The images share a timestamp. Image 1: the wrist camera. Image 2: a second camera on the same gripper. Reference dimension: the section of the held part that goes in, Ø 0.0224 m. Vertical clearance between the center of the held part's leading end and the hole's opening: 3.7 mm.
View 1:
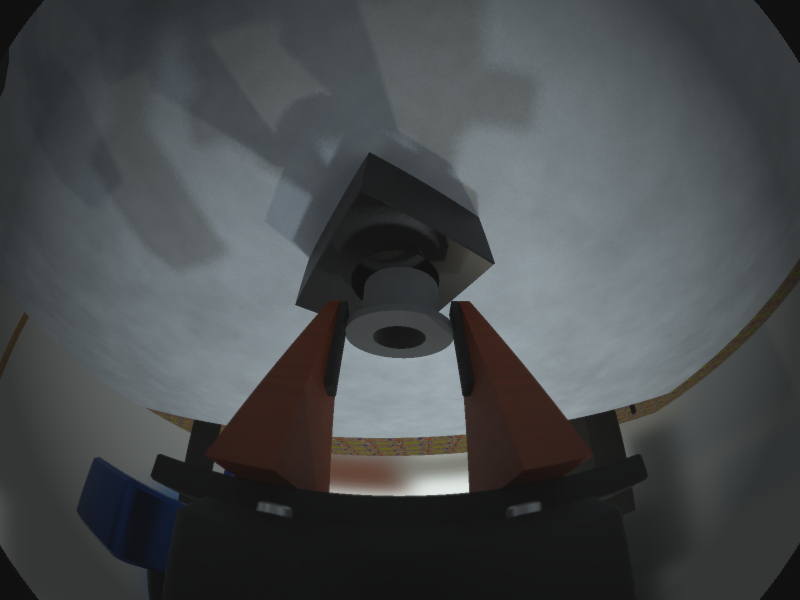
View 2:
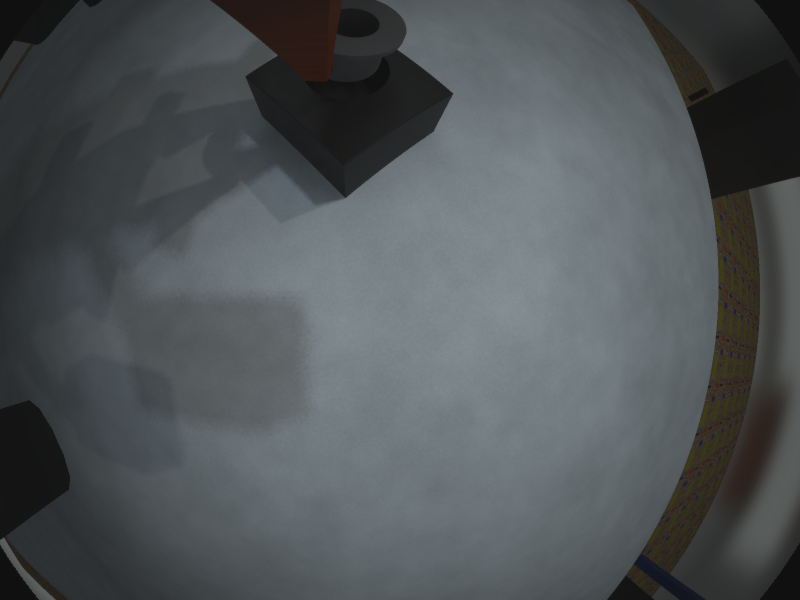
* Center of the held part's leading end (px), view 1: [401, 290]
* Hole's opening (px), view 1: [395, 284]
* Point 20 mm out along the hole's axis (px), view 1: [394, 337]
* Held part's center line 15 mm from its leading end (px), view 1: [399, 334]
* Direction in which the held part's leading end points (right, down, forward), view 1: [0.03, -0.85, 0.53]
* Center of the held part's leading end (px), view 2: [345, 57]
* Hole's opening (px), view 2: [346, 69]
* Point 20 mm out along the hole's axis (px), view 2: [348, 23]
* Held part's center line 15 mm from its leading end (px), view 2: [352, 25]
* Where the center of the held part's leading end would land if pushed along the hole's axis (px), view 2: [345, 65]
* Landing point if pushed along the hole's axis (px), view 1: [401, 281]
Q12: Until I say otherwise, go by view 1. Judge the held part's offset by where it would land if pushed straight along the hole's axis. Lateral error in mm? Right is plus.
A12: 2 mm
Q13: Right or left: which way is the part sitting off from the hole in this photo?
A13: right
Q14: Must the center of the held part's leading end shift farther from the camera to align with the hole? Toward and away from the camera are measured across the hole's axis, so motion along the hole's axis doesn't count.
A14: Yes
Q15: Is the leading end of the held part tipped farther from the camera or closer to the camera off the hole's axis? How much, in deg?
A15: Closer, 7°
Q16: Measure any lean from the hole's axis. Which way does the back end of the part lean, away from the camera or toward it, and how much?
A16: Away from the camera, 7 degrees.
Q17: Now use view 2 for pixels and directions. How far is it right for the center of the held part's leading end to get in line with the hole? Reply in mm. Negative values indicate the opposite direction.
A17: 1
